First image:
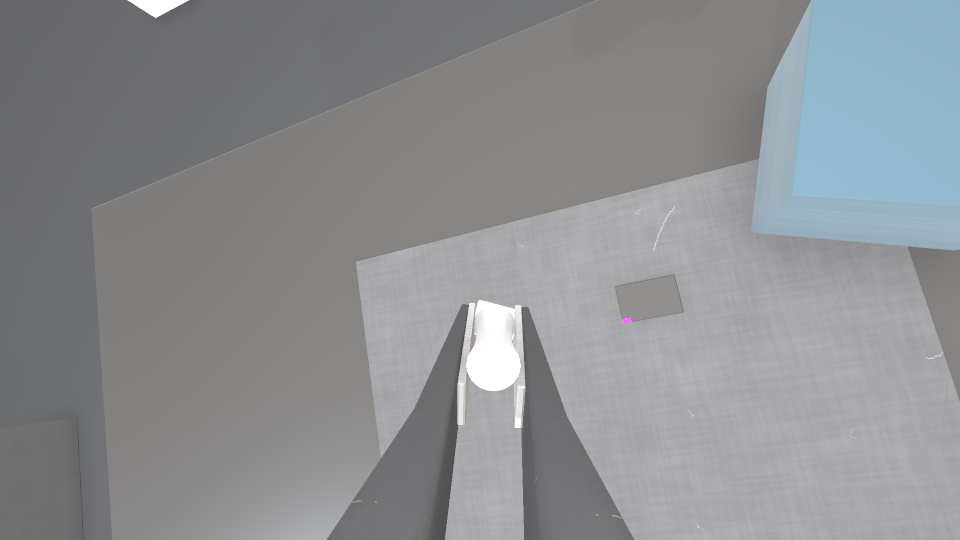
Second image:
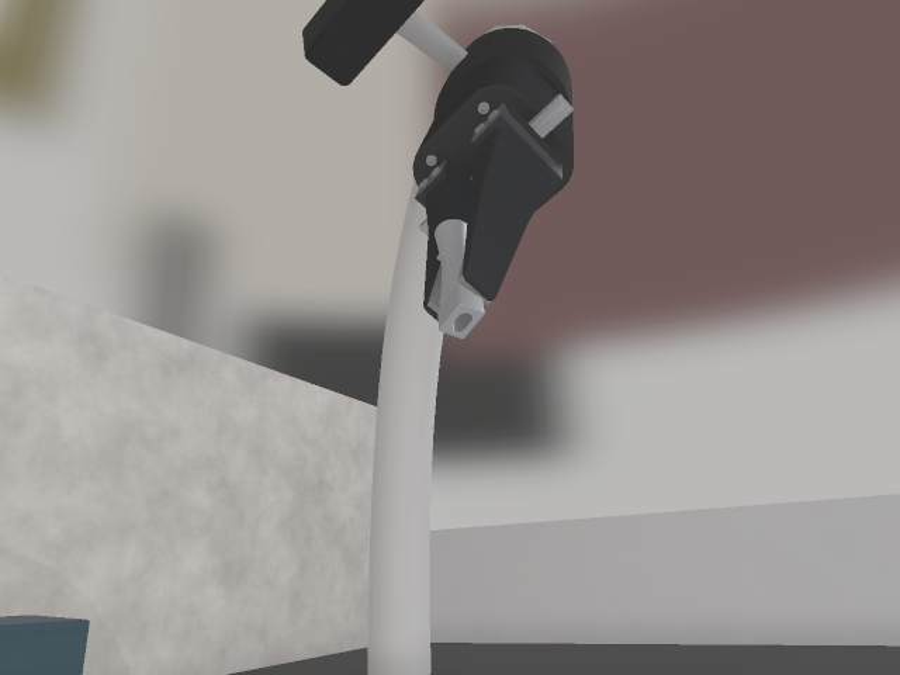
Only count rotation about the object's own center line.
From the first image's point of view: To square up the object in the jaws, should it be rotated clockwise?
No
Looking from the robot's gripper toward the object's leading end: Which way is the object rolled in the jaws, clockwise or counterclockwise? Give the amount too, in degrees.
12.4° clockwise
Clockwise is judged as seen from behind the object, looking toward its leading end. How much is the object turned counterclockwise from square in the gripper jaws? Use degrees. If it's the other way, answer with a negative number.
-12.4
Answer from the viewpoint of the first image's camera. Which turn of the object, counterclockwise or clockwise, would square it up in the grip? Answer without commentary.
Counterclockwise
